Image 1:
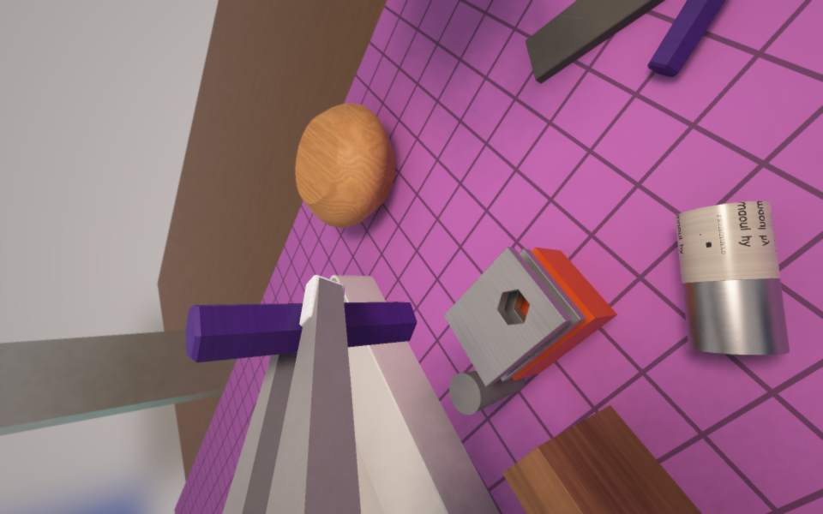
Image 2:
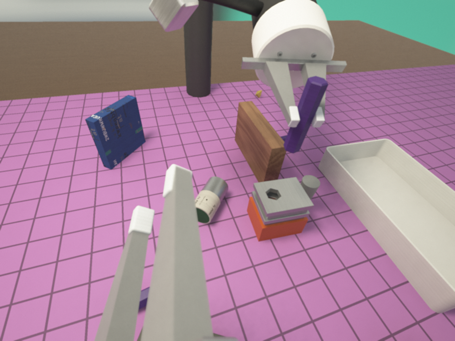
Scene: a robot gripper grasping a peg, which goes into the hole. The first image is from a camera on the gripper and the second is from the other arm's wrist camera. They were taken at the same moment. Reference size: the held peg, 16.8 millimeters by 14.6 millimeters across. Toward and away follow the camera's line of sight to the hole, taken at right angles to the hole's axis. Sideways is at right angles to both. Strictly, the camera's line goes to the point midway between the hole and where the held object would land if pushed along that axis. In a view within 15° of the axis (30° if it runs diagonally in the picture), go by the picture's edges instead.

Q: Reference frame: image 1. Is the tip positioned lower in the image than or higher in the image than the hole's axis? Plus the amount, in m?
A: 0.0021 m lower

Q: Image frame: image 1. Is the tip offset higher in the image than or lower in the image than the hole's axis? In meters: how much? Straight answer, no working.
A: 0.0021 m lower

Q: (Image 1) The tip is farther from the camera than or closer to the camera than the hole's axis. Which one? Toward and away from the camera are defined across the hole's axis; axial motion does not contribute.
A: Farther

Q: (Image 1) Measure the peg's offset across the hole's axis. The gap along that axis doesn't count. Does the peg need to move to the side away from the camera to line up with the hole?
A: No

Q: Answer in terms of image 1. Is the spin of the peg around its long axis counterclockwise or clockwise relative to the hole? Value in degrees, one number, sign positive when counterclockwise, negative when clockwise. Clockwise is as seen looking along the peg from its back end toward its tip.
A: -10.3

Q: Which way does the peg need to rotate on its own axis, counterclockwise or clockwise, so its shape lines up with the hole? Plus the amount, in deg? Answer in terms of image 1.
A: 10.3° counterclockwise

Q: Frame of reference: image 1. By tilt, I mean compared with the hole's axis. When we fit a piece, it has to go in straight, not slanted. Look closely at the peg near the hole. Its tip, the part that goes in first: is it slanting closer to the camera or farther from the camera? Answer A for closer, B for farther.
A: A

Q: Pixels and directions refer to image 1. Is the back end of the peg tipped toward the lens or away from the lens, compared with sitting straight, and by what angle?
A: Away from the lens, 3.3°

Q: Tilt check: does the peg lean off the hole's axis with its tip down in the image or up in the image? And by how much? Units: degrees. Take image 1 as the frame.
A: 1.3° down
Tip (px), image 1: (405, 320)
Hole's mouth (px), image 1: (512, 307)
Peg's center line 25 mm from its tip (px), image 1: (349, 324)
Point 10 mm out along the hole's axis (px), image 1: (501, 308)
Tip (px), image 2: (290, 148)
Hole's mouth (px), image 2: (273, 193)
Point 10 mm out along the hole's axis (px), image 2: (275, 188)
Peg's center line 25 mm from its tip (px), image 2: (298, 128)
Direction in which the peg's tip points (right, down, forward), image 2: [-0.11, 0.69, 0.72]
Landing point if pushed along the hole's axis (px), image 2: (276, 193)
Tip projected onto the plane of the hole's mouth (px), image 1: (507, 311)

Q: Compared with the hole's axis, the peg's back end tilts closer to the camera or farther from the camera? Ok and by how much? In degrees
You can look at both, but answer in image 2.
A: 1.2° closer
